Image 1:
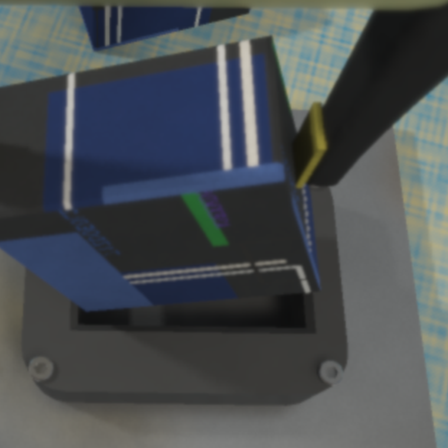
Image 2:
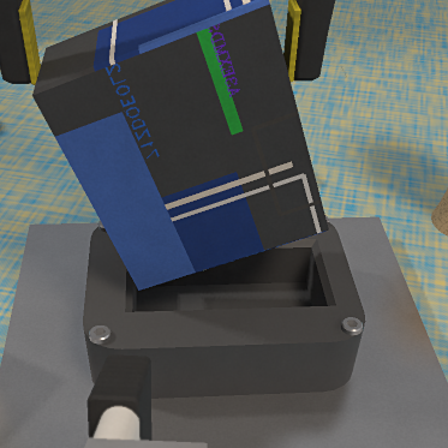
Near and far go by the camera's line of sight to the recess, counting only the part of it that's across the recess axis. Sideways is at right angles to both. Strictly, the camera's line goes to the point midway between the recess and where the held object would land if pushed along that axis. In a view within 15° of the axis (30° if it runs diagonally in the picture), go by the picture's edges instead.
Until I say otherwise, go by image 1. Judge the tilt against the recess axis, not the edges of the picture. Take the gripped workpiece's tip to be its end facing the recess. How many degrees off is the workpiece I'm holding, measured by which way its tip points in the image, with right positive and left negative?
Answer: 19°

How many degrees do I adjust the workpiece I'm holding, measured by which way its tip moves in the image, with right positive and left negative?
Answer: -19°

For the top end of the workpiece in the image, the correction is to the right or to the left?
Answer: right

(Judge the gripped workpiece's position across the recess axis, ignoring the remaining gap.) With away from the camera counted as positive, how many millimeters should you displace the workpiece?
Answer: -1.1 mm

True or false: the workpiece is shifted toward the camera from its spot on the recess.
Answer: False
